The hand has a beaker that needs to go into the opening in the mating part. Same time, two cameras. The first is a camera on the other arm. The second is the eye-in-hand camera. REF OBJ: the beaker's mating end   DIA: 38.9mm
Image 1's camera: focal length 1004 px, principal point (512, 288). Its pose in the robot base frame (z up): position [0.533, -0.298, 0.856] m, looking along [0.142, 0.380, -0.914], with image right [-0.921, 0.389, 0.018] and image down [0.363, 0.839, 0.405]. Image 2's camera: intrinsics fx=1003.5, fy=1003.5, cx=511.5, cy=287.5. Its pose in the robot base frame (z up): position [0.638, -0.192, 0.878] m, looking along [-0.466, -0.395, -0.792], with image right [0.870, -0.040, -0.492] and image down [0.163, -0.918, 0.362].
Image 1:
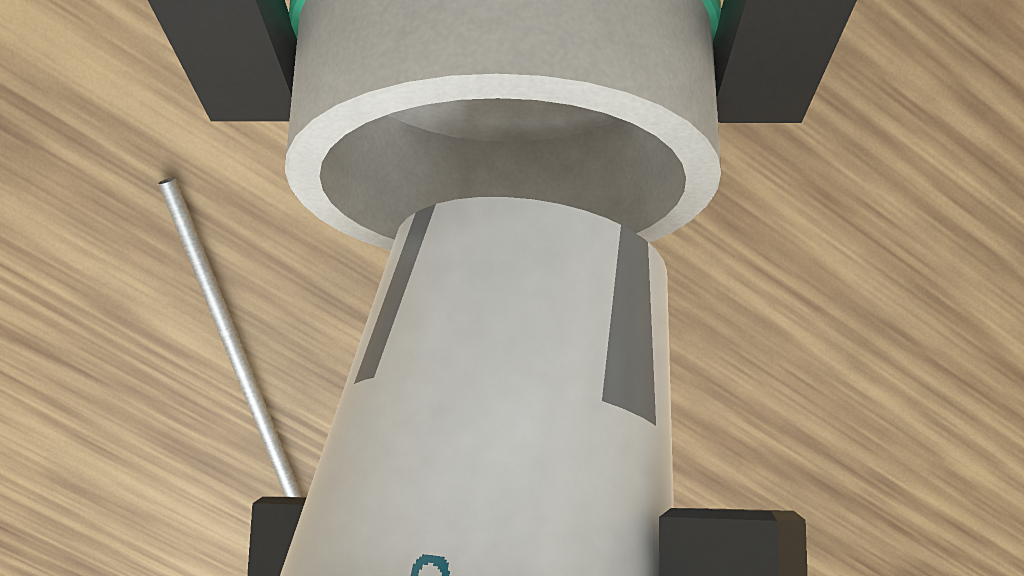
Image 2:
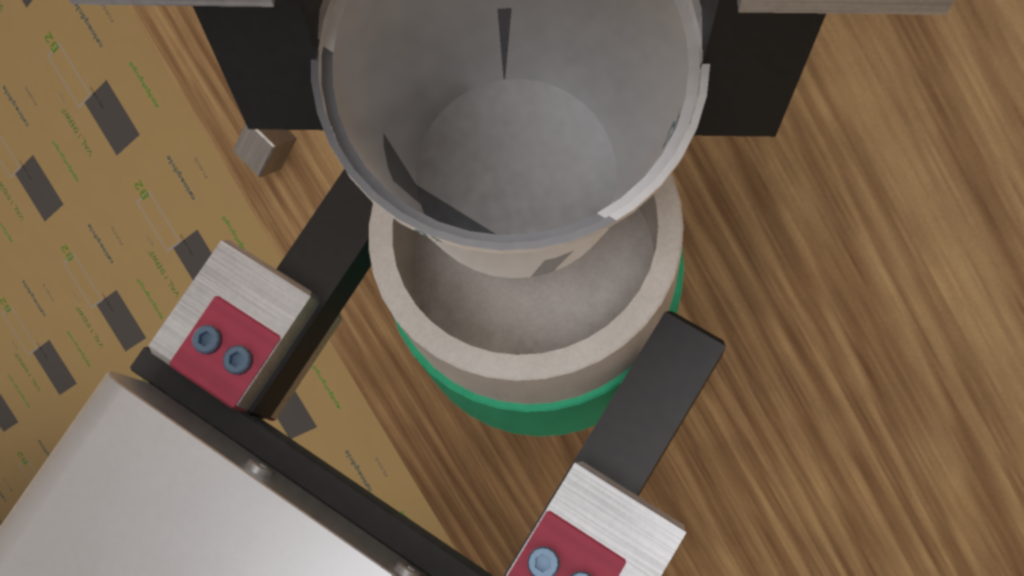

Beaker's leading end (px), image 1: (530, 263)
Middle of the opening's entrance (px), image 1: (503, 190)
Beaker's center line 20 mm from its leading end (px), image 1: (509, 396)
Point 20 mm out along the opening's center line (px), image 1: (500, 326)
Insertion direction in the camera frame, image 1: [0.01, -0.94, 0.33]
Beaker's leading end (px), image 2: (516, 175)
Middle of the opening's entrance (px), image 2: (523, 225)
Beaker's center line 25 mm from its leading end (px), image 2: (513, 128)
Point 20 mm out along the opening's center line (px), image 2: (513, 182)
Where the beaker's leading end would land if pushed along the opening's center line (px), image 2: (520, 194)
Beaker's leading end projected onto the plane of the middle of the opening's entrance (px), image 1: (530, 205)

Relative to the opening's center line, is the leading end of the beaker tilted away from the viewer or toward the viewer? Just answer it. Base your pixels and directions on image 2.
Away

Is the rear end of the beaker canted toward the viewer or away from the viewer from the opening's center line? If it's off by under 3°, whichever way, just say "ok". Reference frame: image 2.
Toward

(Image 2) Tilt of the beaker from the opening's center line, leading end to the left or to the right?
Left

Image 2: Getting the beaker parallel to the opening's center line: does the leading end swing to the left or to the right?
Right

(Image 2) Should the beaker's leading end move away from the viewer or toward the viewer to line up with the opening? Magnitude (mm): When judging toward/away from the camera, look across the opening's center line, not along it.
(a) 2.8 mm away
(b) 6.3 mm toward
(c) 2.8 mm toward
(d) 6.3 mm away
b
